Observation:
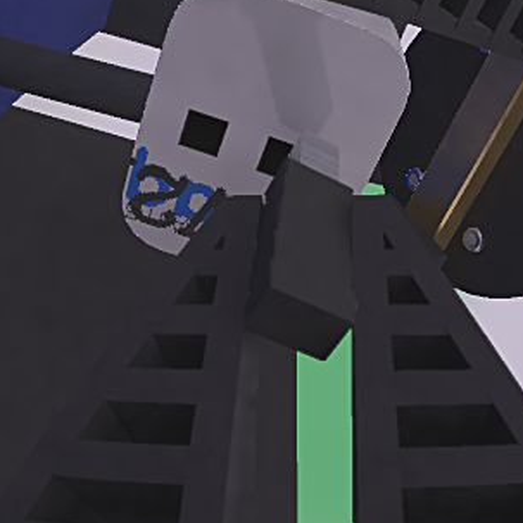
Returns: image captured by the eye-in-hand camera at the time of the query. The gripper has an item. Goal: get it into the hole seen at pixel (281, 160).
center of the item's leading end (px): [312, 153]
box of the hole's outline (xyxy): [256, 136, 307, 183]
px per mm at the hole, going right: 7.5
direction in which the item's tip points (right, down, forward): [0.00, -0.60, 0.80]
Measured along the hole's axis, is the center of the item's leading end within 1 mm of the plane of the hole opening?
no
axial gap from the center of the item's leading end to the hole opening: 2.8 mm
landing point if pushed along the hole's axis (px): [312, 143]
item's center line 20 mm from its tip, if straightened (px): [304, 240]
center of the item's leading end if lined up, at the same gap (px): [280, 170]
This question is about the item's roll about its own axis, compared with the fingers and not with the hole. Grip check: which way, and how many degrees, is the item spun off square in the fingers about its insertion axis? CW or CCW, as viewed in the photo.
CW 29°
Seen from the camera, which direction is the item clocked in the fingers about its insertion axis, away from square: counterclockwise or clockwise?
clockwise
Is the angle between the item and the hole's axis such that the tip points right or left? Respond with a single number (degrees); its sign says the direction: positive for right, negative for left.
0
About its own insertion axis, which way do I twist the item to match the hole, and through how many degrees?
Counterclockwise, through 7 degrees.
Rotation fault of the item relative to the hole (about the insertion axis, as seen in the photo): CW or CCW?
CW
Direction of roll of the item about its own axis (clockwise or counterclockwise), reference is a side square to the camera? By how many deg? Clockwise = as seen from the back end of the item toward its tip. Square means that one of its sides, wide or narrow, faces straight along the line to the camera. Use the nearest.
24° clockwise
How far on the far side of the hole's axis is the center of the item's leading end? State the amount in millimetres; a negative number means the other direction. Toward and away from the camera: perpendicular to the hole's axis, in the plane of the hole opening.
-3.0
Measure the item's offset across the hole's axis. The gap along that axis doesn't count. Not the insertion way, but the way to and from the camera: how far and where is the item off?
3.0 mm too close to the camera
